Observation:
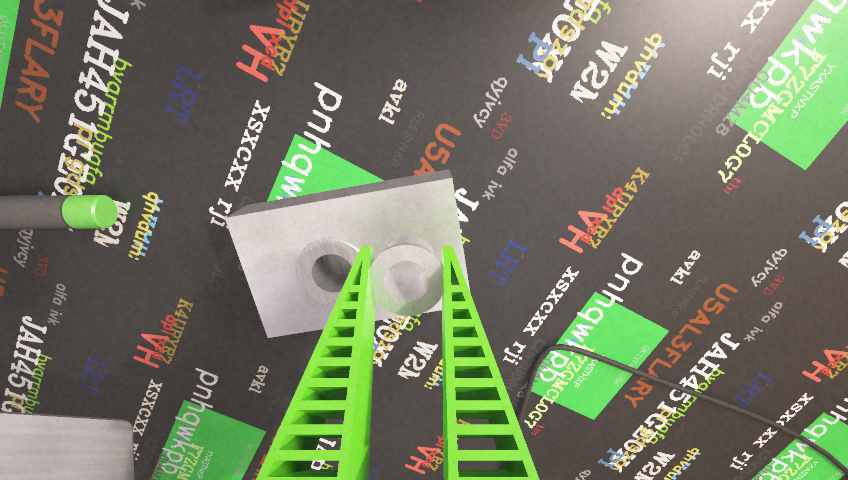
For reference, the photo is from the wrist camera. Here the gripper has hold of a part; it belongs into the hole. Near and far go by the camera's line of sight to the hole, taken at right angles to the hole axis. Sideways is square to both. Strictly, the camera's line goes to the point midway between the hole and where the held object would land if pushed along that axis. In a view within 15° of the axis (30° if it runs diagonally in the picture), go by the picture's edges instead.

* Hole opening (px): (332, 273)
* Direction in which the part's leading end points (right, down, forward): [0.00, -0.34, 0.94]
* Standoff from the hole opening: 38.6 mm
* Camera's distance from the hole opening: 18.3 cm
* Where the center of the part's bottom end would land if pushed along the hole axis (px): (412, 225)
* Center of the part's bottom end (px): (409, 259)
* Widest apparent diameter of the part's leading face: 50 px
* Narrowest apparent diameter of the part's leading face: 47 px

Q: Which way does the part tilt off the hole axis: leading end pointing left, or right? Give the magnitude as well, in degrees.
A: 1° right
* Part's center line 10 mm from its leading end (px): (408, 271)
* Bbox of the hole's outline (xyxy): [311, 254, 353, 292]

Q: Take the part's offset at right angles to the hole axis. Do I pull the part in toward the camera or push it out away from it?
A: Push it out away from the camera, 33.0 mm.
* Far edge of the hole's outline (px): (326, 291)
